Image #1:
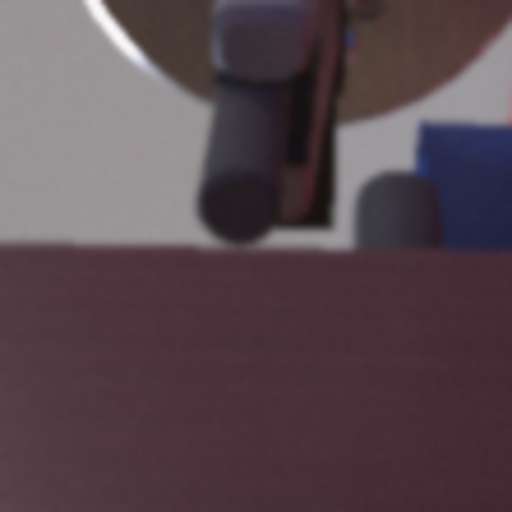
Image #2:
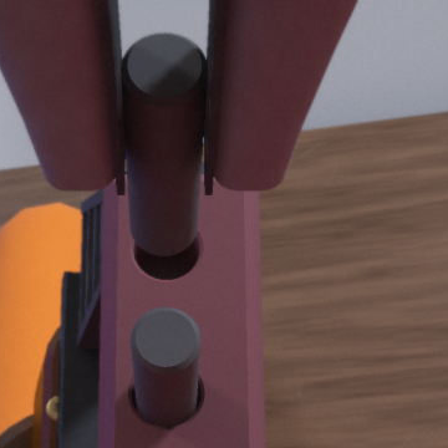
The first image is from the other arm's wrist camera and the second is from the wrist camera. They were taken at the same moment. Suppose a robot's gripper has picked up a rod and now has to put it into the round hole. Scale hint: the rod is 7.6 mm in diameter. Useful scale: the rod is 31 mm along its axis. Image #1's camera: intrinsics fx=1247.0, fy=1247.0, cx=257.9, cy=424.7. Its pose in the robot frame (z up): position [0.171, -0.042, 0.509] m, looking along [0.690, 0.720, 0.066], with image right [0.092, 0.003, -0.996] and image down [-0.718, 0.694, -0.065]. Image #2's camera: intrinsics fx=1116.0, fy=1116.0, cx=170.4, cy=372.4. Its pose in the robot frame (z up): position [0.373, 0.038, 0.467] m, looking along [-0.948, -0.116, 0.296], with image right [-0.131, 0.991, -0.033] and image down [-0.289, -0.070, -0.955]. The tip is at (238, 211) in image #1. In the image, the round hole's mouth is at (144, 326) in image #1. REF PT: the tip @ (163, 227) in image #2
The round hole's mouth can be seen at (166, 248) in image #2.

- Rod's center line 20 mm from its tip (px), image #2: (164, 131)
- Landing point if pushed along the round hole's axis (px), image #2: (164, 288)
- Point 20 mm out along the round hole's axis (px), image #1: (177, 201)
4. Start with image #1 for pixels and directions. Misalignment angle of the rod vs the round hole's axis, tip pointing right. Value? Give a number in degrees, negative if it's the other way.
1
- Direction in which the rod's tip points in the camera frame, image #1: [-0.05, 0.62, -0.79]
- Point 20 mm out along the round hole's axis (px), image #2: (165, 173)
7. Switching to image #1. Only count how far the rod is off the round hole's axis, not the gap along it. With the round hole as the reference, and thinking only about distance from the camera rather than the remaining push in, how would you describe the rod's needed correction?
Further from the camera
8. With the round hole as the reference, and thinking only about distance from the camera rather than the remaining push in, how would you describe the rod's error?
Closer to the camera than the target
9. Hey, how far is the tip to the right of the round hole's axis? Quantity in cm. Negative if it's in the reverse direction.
0.54
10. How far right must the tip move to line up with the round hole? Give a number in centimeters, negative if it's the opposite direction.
-0.54
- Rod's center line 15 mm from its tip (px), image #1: (247, 137)
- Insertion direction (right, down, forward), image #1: [-0.08, 0.62, -0.78]
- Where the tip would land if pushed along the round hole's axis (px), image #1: (217, 325)
